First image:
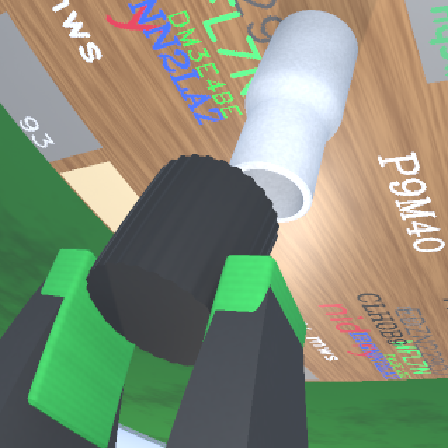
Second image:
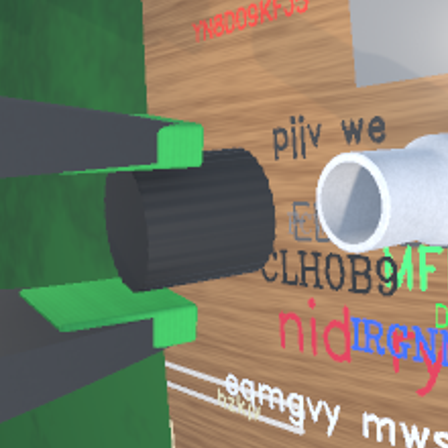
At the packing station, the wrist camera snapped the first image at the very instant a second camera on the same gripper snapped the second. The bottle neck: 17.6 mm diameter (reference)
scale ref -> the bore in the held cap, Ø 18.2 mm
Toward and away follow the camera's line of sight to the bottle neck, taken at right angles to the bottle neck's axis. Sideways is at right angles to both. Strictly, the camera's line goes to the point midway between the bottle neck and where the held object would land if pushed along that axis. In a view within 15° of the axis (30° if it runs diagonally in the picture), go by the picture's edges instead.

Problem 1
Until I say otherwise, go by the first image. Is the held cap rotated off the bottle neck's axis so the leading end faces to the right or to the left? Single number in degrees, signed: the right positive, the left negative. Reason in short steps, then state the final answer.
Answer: Leading end at (214, 211)
20 mm back along its center line: (160, 309)
If it were straight, that would be at (179, 325)
The difference has a component of 21.5 px to the left
At about 7.2 px/mm, that's 21.5 / 7.2 = 3.0 mm
Its back end leans asin(3.0 / 20) = 9° that way, so its leading end points to the right
=> 9
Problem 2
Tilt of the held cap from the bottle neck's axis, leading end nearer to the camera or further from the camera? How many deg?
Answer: Further, 7 degrees
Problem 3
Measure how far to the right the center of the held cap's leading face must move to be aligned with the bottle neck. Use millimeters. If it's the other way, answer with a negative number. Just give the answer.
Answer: 7.8
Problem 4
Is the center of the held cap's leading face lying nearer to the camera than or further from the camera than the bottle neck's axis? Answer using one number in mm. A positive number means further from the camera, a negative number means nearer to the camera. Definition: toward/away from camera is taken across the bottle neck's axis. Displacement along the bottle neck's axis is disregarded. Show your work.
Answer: The first image: leading end at (214, 211), bottle neck at (266, 195)
The second image: leading end at (244, 210), bottle neck at (350, 203)
Let g be the gap along the axis, d the offset away from the first image's camera, and s the offset to the right in the first image
s ≈ -7.8 mm
In the first image it looks 4.7 mm out along the axis: 0.79 g + 0.61 d + 0.03 s = 4.7
In the second image it looks 18.3 mm out along the axis: 0.69 g - 0.52 d - 0.51 s = 18.3
Solving: g = 13.6 mm, d = -9.5 mm
=> -9.5
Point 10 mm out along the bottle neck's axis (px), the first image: (254, 238)
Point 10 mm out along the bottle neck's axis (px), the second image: (308, 208)
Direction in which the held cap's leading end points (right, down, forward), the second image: [0.89, -0.07, 0.45]
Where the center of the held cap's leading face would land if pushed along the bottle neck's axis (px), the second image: (301, 203)
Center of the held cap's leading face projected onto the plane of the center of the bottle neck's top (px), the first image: (237, 149)
